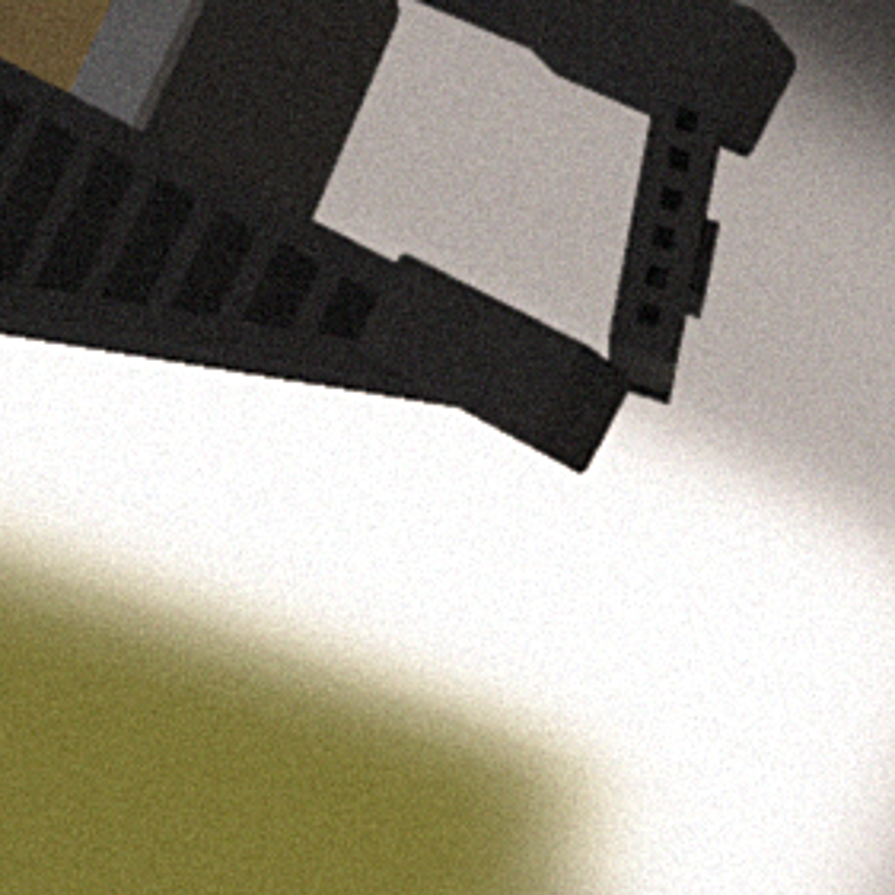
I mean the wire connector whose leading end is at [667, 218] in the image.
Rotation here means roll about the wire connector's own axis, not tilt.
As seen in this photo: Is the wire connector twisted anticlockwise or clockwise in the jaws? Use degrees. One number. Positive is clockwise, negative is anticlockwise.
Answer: -16

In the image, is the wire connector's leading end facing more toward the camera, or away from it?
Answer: Toward
